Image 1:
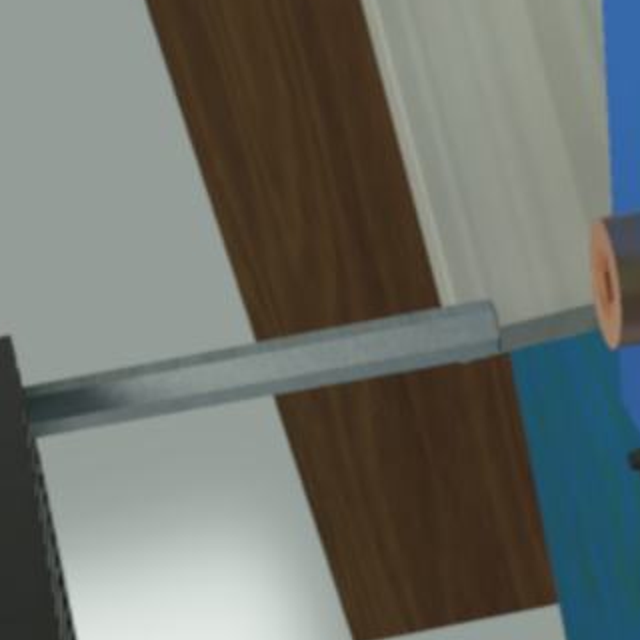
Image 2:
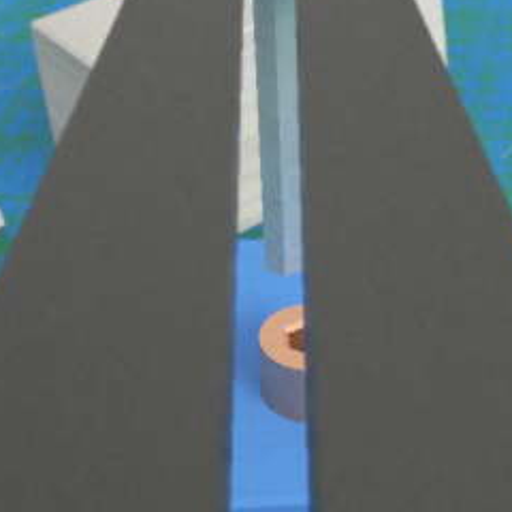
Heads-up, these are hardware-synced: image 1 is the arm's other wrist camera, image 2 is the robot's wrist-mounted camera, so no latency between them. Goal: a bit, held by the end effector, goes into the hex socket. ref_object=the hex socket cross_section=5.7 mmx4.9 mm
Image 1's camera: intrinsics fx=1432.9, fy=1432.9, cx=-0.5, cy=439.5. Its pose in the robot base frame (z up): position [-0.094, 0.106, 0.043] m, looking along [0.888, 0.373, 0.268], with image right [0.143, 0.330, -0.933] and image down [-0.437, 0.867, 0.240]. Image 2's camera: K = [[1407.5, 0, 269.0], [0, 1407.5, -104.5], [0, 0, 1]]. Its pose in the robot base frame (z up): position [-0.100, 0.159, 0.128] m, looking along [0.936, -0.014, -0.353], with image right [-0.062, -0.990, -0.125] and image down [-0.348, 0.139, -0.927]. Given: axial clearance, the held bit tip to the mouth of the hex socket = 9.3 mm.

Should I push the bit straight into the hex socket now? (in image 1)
Not yet. Swing the bit's back end 2.2 degrees up in the image, pivoting on its leading end. Twist it 3.6 degrees counterclockwise, as seen from its back end. Move the bit 2.3 mm up in the image and 1.8 mm toward the camera. Then guide it straight in.
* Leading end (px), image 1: x=496, y=325
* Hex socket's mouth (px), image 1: x=604, y=283
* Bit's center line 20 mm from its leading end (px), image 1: x=276, y=366
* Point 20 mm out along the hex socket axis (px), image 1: x=373, y=318
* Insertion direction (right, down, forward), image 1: [0.97, -0.14, -0.22]
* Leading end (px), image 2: x=285, y=264
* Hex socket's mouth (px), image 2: x=310, y=336
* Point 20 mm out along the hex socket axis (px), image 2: x=310, y=185
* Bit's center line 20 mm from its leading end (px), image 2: x=278, y=109
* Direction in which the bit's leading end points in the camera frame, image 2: [0.04, 0.93, 0.37]
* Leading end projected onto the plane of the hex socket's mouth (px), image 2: x=285, y=332
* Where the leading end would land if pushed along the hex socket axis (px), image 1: x=603, y=309
